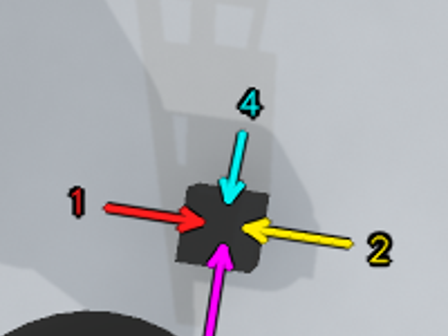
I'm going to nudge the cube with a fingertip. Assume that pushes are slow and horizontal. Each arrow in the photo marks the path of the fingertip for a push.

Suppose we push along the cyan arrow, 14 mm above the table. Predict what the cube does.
It slides along with almost no turn.
